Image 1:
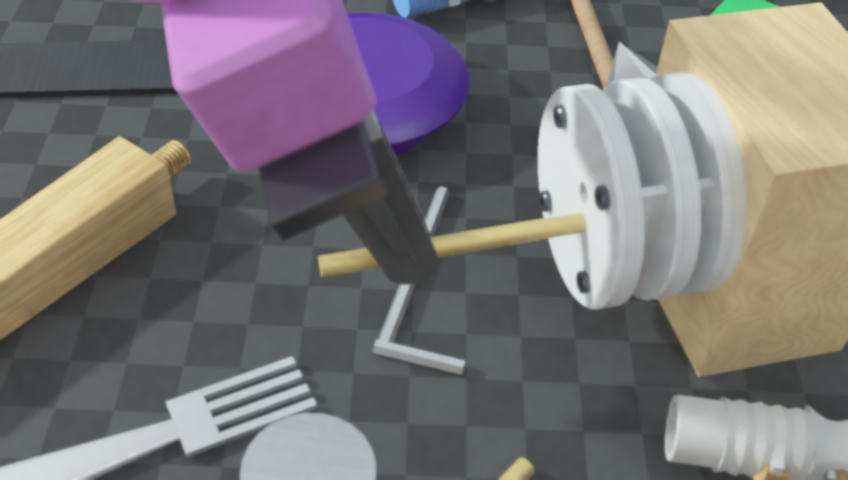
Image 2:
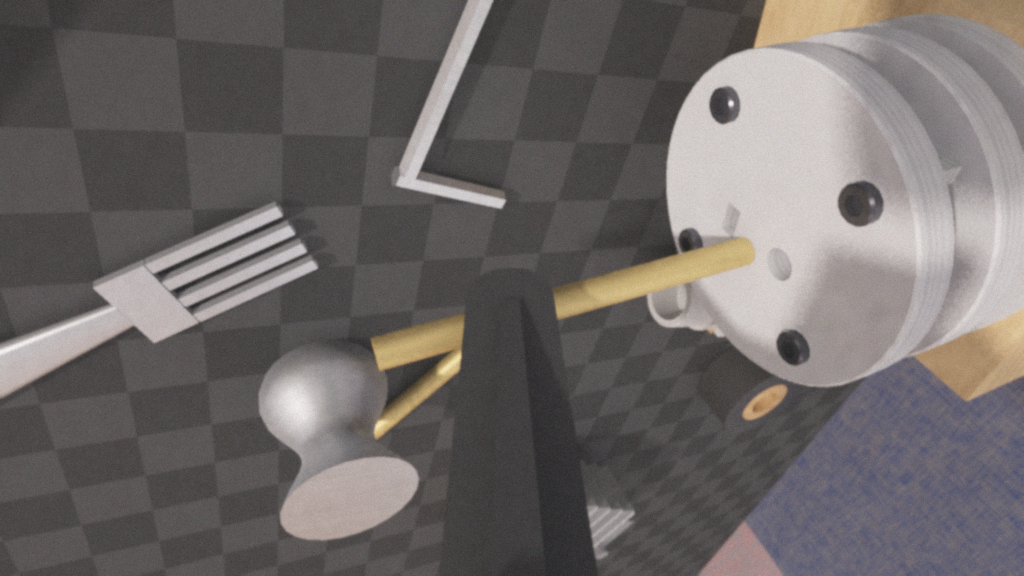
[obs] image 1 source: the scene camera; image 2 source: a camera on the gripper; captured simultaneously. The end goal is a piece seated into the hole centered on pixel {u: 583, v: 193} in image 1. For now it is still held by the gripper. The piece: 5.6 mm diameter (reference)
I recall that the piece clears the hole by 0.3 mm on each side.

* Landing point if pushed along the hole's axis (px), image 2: [746, 250]
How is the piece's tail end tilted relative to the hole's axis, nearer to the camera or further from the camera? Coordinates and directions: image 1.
Further
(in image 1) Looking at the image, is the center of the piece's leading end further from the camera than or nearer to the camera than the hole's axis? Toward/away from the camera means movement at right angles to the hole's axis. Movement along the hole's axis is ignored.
Further
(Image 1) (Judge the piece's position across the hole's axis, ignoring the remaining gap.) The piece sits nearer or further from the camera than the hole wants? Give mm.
Further, 3.8 mm.
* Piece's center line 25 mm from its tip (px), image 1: [493, 237]
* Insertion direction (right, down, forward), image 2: [0.92, -0.28, 0.27]
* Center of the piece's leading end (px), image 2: [745, 251]
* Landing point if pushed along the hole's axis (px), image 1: [583, 222]
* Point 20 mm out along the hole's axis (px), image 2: [685, 295]
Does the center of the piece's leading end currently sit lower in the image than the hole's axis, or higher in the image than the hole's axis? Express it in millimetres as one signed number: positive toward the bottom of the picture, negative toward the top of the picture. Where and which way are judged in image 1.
7.8
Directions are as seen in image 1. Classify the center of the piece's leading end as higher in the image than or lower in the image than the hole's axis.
Lower
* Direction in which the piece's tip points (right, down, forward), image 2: [0.93, -0.25, 0.26]
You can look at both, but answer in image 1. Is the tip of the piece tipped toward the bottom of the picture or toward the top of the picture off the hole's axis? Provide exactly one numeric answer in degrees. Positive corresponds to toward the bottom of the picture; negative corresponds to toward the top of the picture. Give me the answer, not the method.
-1
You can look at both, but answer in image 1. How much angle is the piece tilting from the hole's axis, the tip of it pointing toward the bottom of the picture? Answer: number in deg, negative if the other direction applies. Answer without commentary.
-1
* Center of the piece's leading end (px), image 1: [582, 222]
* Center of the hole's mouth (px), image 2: [779, 264]
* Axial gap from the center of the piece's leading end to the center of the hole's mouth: 0.3 mm
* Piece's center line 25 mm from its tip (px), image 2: [630, 283]
